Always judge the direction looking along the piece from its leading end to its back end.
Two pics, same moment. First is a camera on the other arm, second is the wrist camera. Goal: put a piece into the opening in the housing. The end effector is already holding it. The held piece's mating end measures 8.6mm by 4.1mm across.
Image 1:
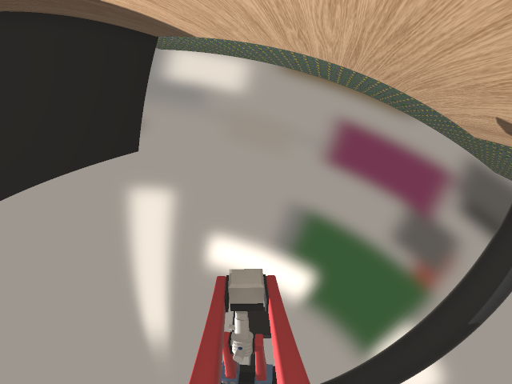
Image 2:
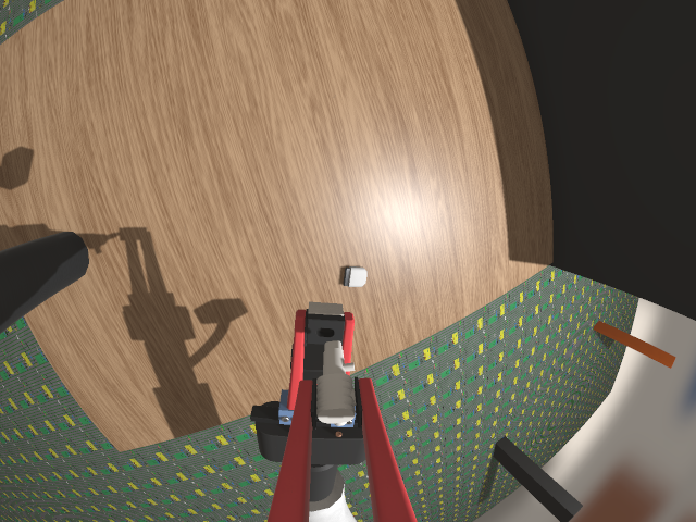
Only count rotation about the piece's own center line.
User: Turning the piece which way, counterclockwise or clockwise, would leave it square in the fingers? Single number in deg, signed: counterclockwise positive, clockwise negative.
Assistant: 7
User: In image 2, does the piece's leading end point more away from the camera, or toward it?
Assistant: Away
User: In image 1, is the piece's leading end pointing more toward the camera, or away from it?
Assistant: Toward
